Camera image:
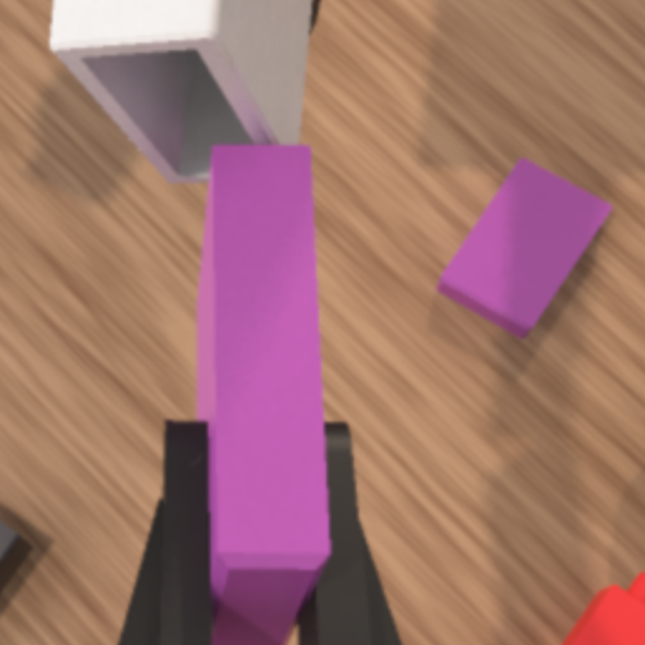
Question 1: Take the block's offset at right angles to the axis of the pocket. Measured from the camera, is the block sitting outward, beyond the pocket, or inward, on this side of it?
Outward

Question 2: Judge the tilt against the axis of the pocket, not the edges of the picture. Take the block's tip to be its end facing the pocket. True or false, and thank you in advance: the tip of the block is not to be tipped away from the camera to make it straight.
True

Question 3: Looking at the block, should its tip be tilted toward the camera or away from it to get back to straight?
toward

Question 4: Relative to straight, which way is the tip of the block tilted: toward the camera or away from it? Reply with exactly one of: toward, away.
away

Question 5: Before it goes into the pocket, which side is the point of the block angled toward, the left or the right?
It's angled toward the left.

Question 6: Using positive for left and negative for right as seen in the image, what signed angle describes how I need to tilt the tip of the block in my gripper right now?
-4.9°

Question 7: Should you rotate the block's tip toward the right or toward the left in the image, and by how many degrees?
Toward the right, 4.9°

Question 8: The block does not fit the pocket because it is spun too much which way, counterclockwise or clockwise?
clockwise

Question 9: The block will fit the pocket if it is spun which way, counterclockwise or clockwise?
counterclockwise

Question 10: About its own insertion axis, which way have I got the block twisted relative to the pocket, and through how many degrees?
Clockwise, through 17.8 degrees.

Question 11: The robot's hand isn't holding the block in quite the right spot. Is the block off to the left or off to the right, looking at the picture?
It's off to the right.

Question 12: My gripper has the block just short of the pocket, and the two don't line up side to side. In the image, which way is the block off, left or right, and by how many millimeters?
Right, 6.6 mm

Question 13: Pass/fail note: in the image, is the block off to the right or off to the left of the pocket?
Off to the right
